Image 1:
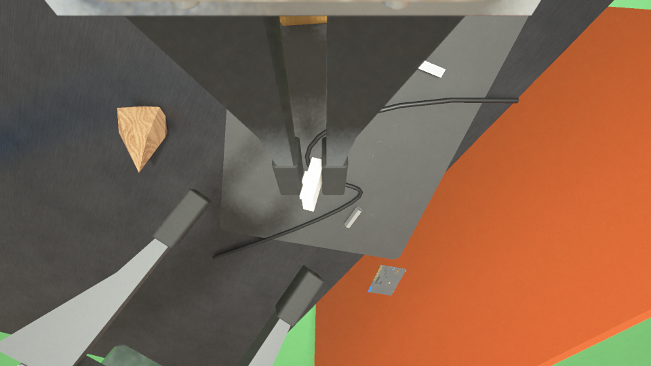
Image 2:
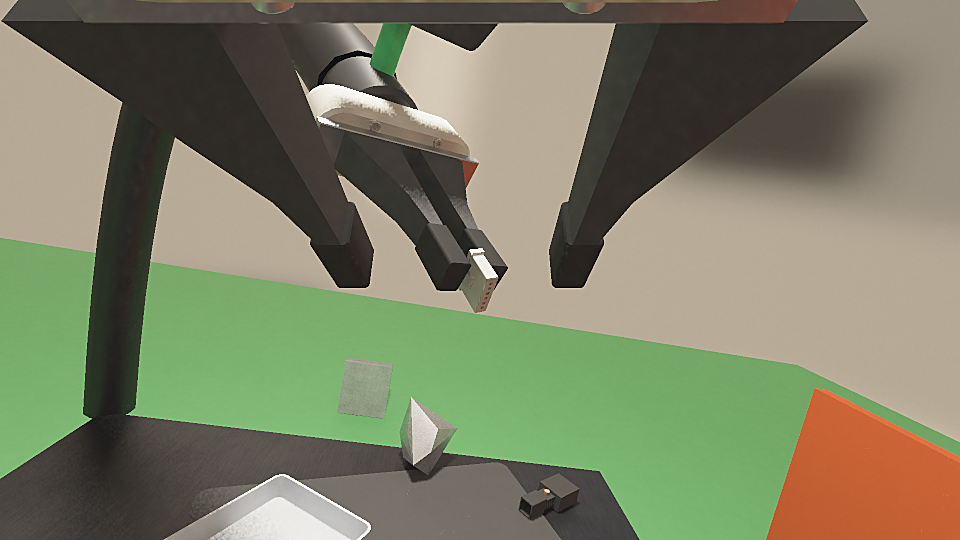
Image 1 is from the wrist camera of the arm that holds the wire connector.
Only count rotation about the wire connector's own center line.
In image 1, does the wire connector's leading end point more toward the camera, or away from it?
Away

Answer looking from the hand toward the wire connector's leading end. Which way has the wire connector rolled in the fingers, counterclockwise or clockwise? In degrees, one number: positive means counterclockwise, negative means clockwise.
-14

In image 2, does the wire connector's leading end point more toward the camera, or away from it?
Toward
